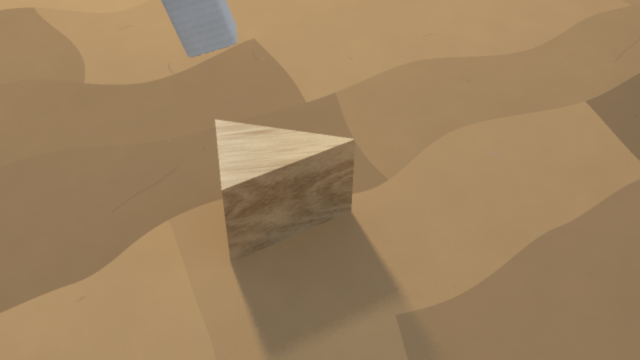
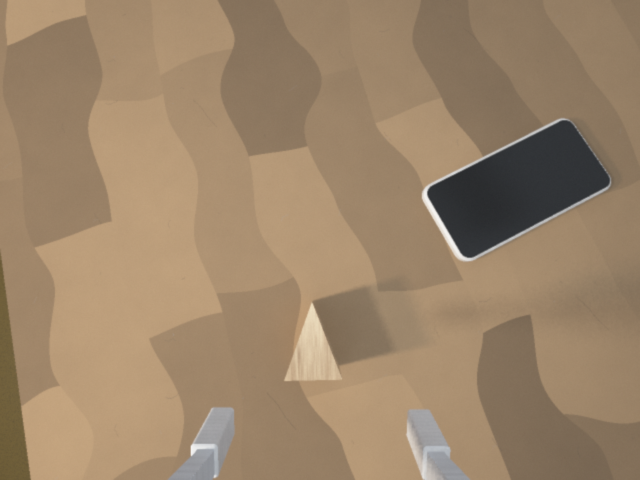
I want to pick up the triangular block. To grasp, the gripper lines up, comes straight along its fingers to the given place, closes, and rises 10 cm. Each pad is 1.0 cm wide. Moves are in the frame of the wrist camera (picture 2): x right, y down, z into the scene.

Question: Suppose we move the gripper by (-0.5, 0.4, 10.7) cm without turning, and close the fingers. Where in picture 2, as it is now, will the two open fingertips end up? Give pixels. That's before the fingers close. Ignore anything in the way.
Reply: (266, 344) and (360, 345)

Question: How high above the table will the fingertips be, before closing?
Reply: 0.7 cm

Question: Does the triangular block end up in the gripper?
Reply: Yes

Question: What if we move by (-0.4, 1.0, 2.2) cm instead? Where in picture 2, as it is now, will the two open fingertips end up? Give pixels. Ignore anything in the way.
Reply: (238, 415) and (385, 417)

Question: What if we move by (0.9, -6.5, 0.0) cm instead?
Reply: (255, 262) and (427, 263)

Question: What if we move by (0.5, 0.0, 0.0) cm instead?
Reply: (245, 421) and (418, 423)

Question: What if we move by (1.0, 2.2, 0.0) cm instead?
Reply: (258, 474) and (431, 476)

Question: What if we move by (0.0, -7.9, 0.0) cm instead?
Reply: (235, 227) and (408, 228)

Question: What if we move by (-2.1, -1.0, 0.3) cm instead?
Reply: (185, 392) and (353, 394)

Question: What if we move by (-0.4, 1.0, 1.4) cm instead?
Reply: (233, 426) and (388, 427)
